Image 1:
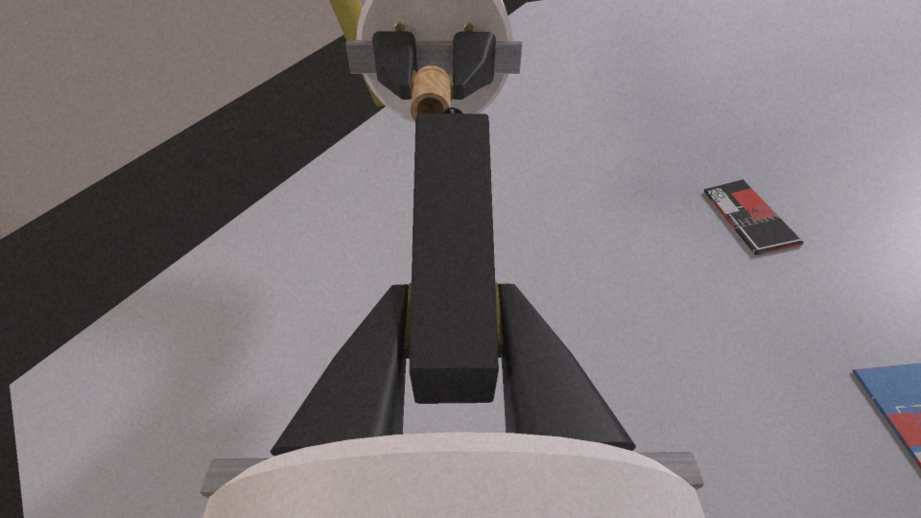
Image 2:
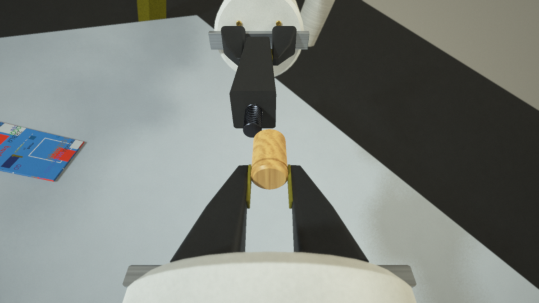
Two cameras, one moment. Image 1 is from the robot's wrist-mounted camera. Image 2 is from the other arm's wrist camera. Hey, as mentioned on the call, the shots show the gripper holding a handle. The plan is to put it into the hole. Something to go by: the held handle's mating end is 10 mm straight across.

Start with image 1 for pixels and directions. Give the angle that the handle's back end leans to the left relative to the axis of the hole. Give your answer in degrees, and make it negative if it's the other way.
-0.2
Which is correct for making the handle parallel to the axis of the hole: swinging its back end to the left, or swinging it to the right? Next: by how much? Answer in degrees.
0.2° left
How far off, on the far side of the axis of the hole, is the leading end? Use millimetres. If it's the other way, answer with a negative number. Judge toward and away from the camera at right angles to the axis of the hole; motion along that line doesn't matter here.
-1.6
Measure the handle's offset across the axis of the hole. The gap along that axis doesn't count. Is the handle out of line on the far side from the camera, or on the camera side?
On the camera side, 1.6 mm.
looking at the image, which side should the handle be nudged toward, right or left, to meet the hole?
left
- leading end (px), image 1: [452, 118]
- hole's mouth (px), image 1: [430, 111]
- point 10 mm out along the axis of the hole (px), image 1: [429, 125]
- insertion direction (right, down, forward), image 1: [-0.01, -0.76, 0.65]
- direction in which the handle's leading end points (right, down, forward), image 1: [-0.02, -0.76, 0.65]
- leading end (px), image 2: [252, 131]
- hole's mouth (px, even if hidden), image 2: [269, 141]
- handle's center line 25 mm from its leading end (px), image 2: [254, 104]
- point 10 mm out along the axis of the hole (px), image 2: [269, 129]
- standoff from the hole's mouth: 7.0 mm
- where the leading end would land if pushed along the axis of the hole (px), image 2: [251, 140]
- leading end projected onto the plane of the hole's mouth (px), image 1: [452, 108]
